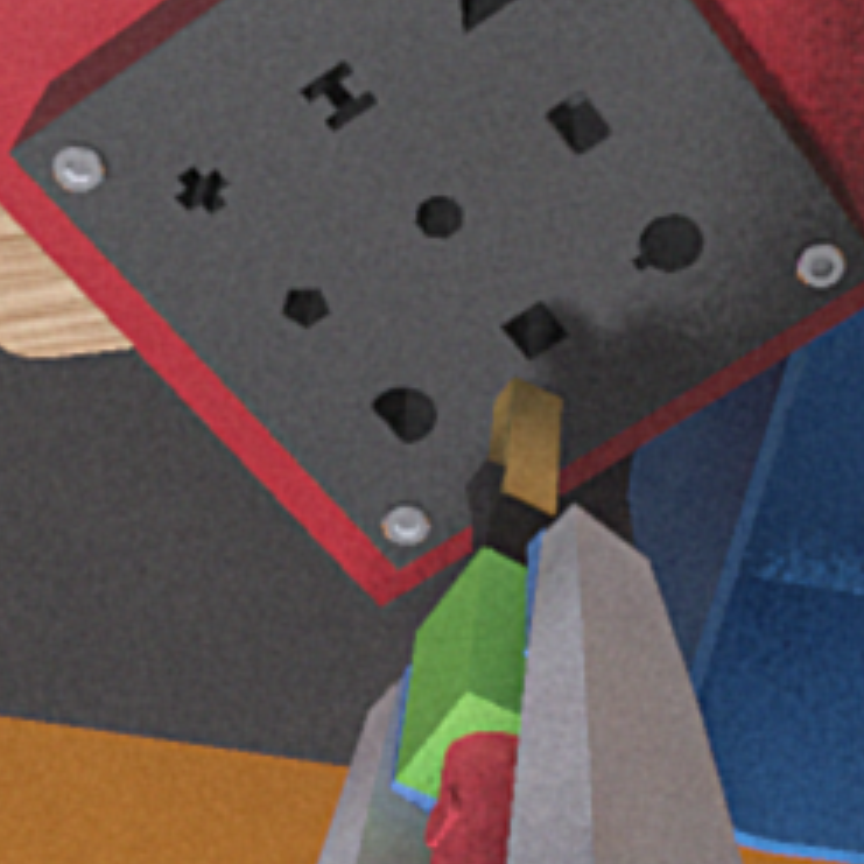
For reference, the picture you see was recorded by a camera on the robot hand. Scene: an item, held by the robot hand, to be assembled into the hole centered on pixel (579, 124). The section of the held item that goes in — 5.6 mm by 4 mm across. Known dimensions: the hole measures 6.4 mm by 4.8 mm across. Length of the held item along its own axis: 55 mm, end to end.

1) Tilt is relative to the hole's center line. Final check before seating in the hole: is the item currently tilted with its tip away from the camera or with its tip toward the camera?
It is tilted with its tip 5° toward the camera.
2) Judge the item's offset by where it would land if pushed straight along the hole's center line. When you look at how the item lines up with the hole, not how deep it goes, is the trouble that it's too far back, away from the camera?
Yes
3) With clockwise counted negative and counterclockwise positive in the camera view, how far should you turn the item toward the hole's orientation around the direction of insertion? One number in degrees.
-24°
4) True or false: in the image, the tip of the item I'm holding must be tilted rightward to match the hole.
False
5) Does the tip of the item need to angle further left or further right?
Further left
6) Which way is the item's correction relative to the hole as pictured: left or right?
Right
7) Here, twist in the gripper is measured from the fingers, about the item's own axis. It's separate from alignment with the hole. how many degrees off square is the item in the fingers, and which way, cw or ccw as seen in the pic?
10° ccw
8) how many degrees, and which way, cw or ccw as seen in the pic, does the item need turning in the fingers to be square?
10° cw
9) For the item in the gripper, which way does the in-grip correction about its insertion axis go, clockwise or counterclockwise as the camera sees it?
clockwise
